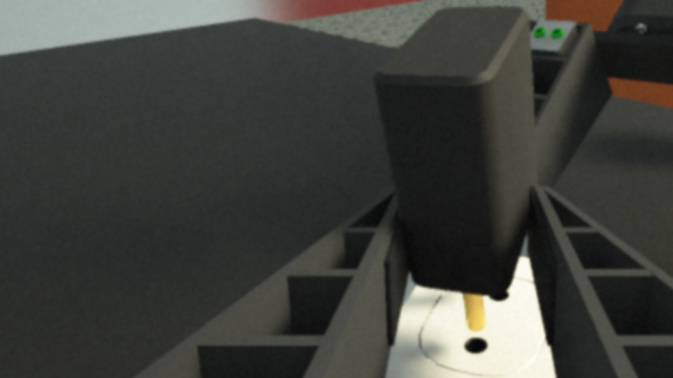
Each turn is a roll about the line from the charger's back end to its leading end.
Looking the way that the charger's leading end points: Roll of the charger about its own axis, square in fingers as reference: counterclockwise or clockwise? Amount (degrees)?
16° clockwise
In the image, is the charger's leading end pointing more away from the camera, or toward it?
Away
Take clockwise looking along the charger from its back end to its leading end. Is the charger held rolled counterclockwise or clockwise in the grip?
Clockwise
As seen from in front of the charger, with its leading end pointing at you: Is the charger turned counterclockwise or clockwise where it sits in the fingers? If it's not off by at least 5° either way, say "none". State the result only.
Counterclockwise
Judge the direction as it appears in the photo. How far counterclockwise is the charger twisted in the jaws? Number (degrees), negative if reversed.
-16
